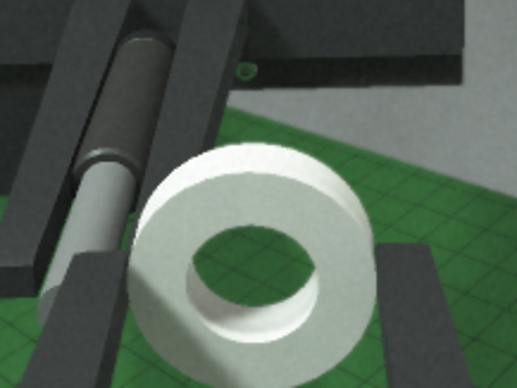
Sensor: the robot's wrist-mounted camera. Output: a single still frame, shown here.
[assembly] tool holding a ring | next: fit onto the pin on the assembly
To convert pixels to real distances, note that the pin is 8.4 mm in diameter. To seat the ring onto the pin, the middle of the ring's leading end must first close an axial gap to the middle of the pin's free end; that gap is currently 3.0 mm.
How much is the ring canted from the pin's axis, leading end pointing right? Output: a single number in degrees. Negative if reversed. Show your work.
Leading end at [254, 251]
10 mm back along its center line: [250, 302]
If it were straight, that would be at [251, 302]
The difference has a component of 0.9 px left
At about 8.74 px/mm, that's 0.9 / 8.74 = 0.1 mm
Its back end leans asin(0.1 / 10) = 1° that way, so its leading end points right
Final answer: 1
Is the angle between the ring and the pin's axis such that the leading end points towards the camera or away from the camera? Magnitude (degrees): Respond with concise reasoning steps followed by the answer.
If it were straight, the ring would be seen about 34° from end-on
It's seen about 34° from end-on
Its back end leans 34 - 34 = 0°
Final answer: 0°
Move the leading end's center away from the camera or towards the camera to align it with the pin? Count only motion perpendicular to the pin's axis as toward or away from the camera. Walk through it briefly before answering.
Leading end at [254, 251], pin at [69, 312]
Gap along the axis ≈ 3.0 mm
Pushed straight on, it lands at [255, 236]
Its miss has a component of 106.9 px towards the camera
Scale that way ≈ 7.02 px/mm
Offset = 106.9 / 7.02 = 15.2 mm
Final answer: Away
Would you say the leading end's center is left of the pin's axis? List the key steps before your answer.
Leading end at [254, 251], pin at [69, 312]
Gap along the axis ≈ 3.0 mm
Pushed straight on, it lands at [255, 236]
Its miss has a component of 168.4 px right
Scale that way ≈ 7.93 px/mm
Offset = 168.4 / 7.93 = 21.2 mm
Final answer: No
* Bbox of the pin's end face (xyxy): [36, 284, 102, 341]
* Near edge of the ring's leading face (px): [277, 144]
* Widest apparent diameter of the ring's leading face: 238 px
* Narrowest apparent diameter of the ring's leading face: 210 px
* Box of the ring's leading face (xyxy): [136, 143, 372, 353]
